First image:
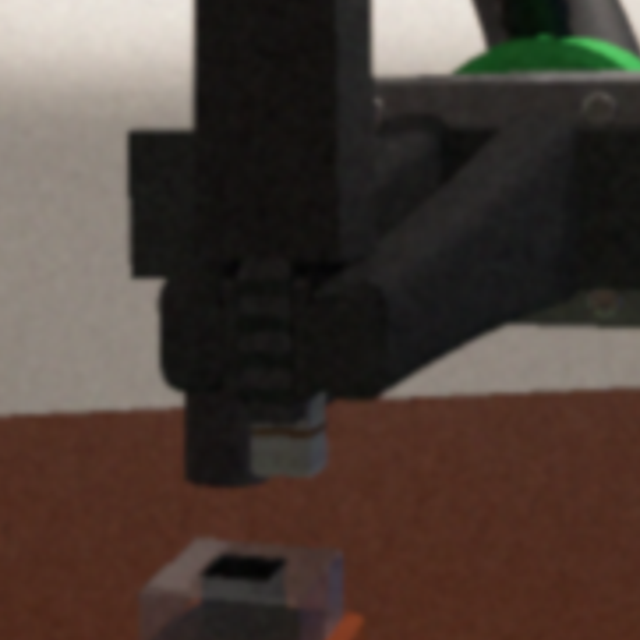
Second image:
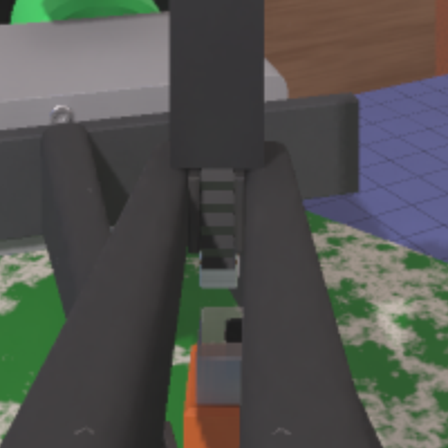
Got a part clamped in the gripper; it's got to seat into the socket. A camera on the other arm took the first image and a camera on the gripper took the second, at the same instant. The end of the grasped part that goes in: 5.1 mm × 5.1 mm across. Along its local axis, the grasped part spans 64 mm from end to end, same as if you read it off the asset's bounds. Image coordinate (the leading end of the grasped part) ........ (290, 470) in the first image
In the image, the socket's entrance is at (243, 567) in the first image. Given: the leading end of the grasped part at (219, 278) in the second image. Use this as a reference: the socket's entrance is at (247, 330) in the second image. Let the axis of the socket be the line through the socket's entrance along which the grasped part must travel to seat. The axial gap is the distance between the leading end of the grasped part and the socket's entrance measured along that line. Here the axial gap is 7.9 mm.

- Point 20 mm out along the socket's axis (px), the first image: (237, 330)
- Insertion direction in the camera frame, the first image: [0.02, 1.00, 0.01]
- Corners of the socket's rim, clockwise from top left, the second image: (227, 319), (268, 319), (268, 341), (225, 341)
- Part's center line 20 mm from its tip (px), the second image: (218, 133)
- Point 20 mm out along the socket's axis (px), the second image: (246, 183)
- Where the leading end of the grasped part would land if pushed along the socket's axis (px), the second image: (219, 337)
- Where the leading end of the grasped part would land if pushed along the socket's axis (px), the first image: (292, 564)

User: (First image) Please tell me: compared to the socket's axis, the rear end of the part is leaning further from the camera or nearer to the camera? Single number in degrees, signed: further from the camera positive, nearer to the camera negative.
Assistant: +4

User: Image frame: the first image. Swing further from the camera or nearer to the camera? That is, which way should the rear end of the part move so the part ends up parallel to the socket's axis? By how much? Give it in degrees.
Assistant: Nearer, 4 degrees

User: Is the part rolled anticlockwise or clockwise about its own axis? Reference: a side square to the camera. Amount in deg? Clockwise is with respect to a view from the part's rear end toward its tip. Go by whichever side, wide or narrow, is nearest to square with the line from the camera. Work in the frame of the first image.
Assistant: Unclear from this view: probably between 20 degrees clockwise and 8 degrees anticlockwise. I'd look again from closer, or from another side.
